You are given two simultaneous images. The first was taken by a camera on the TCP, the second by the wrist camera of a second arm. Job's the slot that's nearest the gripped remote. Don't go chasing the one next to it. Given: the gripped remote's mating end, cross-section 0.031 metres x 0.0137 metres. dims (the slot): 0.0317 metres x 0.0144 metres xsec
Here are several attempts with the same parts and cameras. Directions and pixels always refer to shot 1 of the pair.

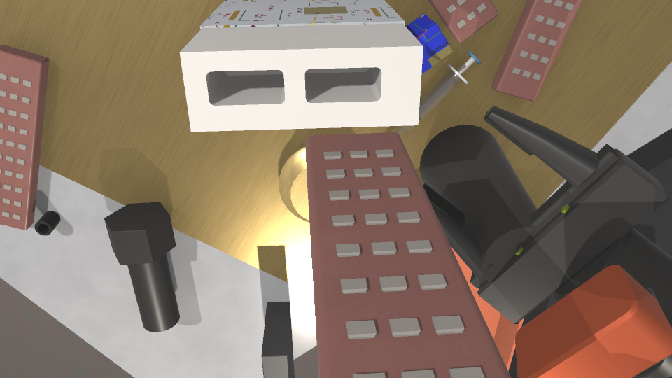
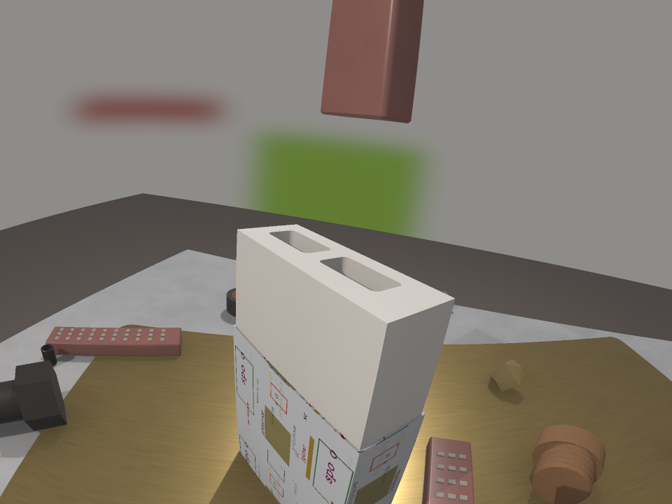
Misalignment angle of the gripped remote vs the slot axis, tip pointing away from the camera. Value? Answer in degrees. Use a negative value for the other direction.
-2
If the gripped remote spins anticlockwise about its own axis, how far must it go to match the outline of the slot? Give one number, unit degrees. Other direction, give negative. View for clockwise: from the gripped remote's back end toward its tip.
0
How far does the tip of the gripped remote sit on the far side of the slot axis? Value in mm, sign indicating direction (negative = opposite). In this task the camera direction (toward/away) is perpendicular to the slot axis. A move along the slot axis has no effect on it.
7
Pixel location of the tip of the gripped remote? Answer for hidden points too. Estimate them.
(352, 152)
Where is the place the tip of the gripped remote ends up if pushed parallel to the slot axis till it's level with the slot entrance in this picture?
(342, 101)

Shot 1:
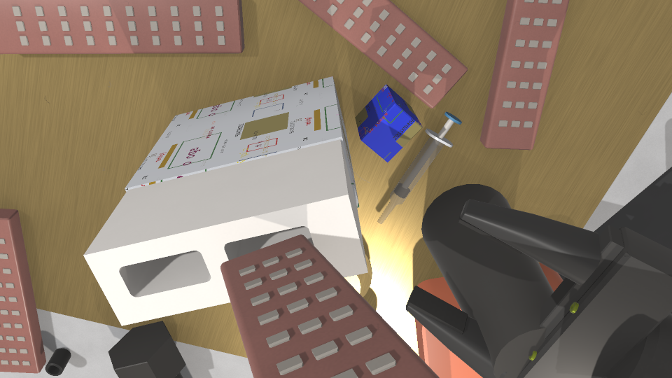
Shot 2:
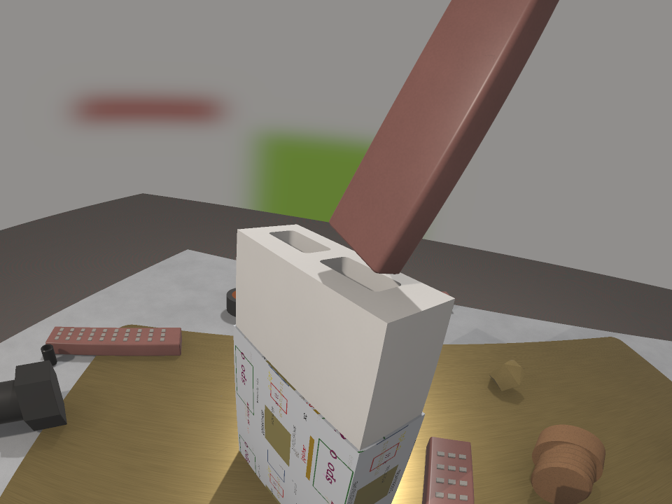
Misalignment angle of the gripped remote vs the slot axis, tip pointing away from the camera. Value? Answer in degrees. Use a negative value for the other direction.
18
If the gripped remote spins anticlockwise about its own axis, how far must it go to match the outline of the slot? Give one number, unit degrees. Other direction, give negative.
0
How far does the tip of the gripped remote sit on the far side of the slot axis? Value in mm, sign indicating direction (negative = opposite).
0
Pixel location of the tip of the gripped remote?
(267, 265)
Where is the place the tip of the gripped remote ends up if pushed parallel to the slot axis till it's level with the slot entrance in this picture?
(269, 250)
